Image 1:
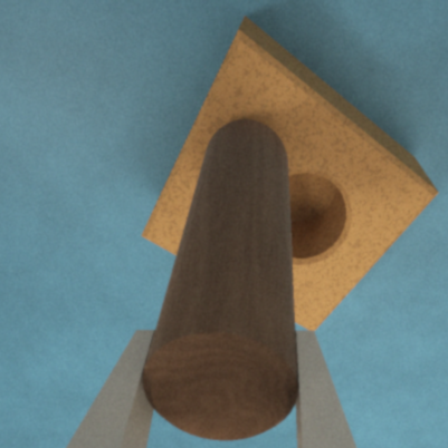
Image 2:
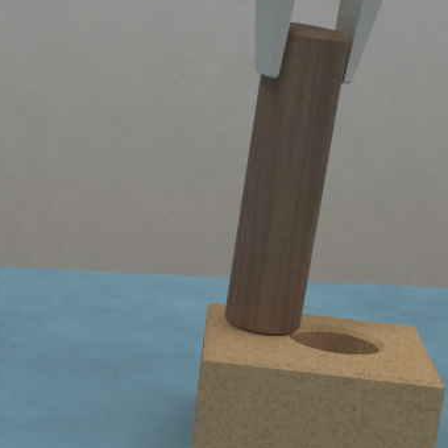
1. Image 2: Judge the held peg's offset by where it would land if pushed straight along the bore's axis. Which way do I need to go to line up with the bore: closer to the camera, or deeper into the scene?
Closer to the camera.
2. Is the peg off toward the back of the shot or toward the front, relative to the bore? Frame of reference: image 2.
Toward the back
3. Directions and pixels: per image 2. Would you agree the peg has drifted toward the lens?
No
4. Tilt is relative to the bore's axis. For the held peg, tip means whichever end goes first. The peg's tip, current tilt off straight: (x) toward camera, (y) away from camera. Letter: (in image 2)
y
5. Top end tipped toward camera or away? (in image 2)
toward
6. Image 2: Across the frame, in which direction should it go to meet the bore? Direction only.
right
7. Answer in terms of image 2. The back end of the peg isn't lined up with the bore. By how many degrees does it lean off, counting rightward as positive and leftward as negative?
+2°
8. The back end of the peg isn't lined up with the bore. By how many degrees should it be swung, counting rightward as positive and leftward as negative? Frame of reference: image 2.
-2°
